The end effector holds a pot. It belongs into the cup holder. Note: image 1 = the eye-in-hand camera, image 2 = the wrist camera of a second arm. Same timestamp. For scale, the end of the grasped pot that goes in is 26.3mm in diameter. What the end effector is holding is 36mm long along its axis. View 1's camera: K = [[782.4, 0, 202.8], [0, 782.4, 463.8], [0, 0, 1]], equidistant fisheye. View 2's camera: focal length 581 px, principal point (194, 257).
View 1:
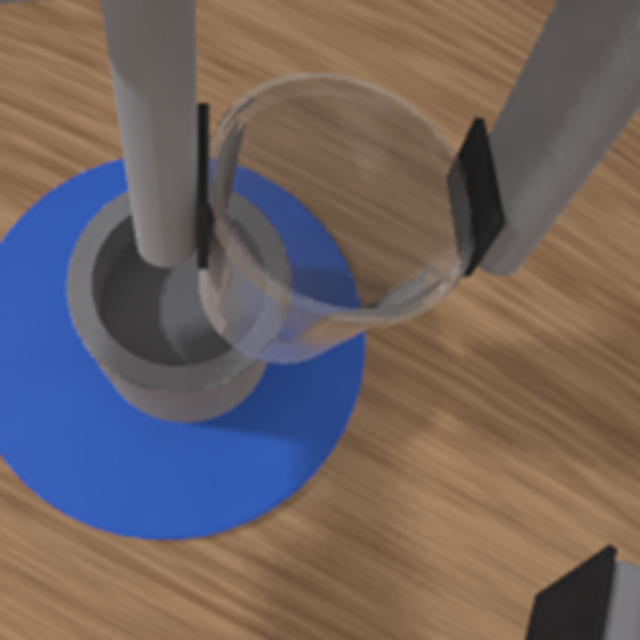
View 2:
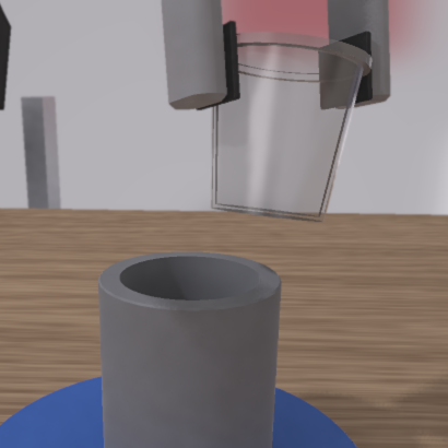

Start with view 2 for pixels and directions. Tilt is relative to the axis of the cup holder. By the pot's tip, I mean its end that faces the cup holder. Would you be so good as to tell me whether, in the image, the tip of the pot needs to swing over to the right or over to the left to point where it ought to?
It needs to swing 5° over to the right.
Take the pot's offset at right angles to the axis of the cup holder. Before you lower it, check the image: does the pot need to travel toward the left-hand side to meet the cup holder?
Yes
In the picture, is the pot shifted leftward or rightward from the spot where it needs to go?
It's shifted rightward.
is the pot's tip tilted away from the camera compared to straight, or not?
no
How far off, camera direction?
4.2 mm too far from the camera.
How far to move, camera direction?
4.2 mm toward the camera.
